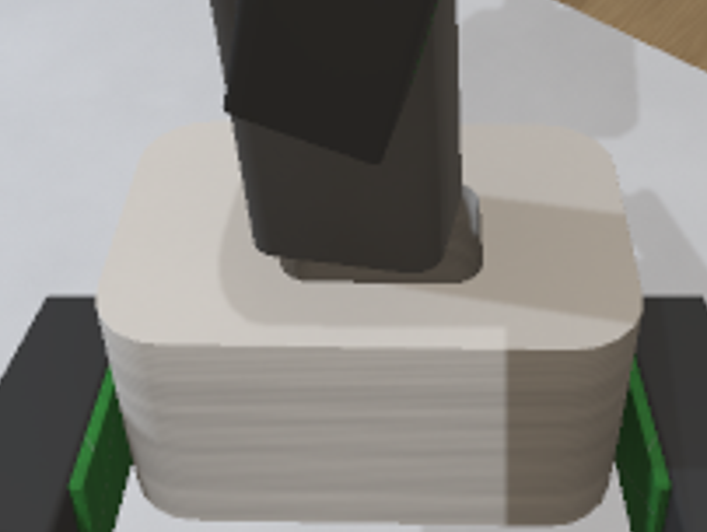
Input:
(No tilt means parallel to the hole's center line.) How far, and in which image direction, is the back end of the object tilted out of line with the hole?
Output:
3° to the left
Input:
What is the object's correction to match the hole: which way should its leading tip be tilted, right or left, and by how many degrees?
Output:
Left, 3 degrees
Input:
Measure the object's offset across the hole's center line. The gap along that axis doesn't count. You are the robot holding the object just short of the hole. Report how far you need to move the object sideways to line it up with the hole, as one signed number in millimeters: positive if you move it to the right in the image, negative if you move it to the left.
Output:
+2.0 mm
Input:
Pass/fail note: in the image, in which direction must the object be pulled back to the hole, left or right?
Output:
Right
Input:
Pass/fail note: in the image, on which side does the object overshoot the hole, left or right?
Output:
Left
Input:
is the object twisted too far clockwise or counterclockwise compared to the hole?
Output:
clockwise
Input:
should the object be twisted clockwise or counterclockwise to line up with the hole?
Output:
counterclockwise
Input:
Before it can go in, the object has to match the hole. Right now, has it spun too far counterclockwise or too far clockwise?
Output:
clockwise
